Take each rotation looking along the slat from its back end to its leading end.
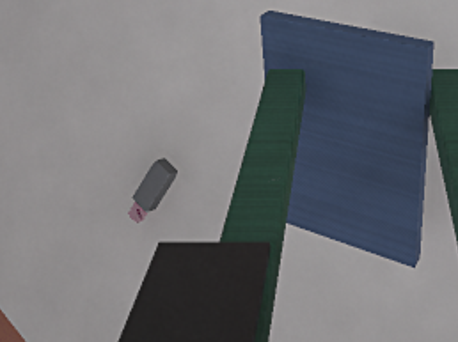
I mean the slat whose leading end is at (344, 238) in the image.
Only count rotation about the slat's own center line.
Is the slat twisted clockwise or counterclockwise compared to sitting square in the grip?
clockwise
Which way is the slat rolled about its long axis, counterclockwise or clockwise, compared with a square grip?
clockwise
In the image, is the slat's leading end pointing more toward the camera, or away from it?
away
